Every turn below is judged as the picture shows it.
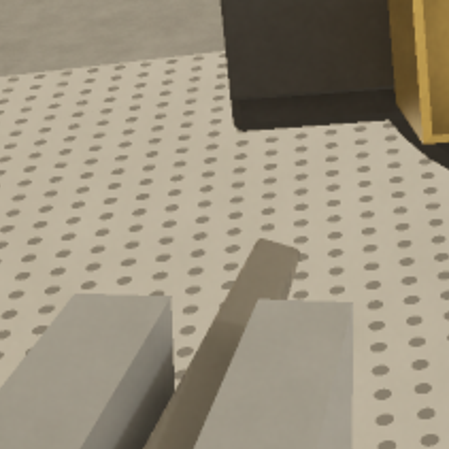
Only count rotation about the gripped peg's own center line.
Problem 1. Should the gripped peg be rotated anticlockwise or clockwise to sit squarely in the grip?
anticlockwise
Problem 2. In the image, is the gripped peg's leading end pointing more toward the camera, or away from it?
away
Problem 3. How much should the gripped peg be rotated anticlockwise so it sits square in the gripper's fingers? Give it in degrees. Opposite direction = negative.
15.2
